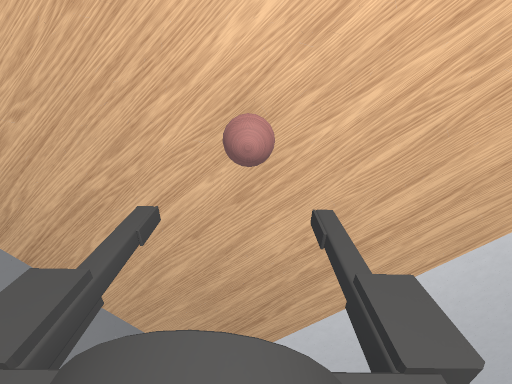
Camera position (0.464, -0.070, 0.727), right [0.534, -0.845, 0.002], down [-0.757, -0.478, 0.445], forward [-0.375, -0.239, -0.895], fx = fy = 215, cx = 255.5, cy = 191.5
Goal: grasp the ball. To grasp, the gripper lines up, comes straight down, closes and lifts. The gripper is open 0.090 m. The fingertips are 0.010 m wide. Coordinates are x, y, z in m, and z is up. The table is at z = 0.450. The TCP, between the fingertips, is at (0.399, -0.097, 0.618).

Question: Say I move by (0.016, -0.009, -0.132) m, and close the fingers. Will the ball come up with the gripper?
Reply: Yes

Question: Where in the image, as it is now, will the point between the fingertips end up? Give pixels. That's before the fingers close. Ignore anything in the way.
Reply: (260, 144)
